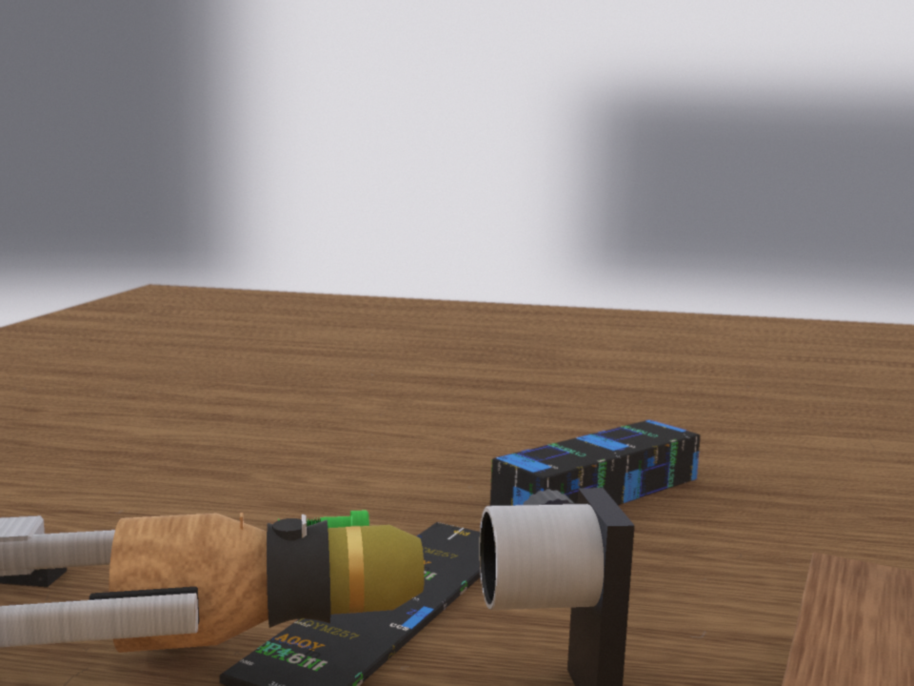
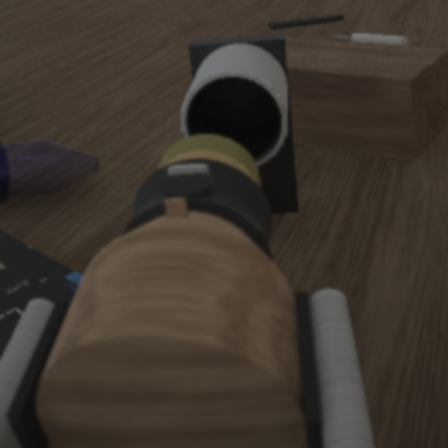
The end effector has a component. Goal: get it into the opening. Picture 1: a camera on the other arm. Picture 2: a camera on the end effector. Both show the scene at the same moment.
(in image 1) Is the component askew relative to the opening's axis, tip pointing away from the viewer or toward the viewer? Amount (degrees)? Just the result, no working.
Away, 1 degree
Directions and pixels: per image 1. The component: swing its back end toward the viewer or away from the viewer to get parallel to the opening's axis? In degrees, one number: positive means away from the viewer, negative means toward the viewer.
1
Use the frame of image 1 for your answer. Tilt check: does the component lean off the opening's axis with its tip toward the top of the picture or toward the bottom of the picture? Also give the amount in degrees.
Up, 2 degrees
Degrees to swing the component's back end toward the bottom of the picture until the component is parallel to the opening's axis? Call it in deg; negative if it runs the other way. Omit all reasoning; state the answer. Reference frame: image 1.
-2
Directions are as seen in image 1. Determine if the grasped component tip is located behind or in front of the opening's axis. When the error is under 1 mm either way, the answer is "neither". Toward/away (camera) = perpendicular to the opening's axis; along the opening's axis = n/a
Behind
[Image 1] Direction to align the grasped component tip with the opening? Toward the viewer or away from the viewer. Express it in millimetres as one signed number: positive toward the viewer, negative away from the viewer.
6
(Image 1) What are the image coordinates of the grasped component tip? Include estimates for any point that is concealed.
(420, 565)
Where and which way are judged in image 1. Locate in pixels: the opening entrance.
(487, 557)
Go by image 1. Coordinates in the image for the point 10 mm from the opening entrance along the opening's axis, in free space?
(454, 558)
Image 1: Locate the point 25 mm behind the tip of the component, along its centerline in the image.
(337, 570)
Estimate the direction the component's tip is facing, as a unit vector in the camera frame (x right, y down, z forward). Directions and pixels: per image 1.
[0.99, -0.02, 0.17]
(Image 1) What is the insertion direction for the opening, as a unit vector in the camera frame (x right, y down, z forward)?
[0.99, 0.01, 0.15]
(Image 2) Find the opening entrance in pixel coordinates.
(233, 122)
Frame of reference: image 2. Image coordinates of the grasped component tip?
(211, 165)
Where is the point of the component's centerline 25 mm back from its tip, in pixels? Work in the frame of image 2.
(202, 214)
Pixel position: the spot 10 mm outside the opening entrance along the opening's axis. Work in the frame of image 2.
(231, 135)
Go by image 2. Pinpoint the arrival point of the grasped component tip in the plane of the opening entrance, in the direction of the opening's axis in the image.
(218, 136)
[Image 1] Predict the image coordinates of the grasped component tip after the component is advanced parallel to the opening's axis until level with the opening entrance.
(484, 563)
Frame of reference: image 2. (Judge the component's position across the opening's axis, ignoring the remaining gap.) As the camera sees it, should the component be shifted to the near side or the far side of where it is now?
the near side
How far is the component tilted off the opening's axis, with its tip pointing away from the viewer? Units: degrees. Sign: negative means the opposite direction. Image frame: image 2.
-1
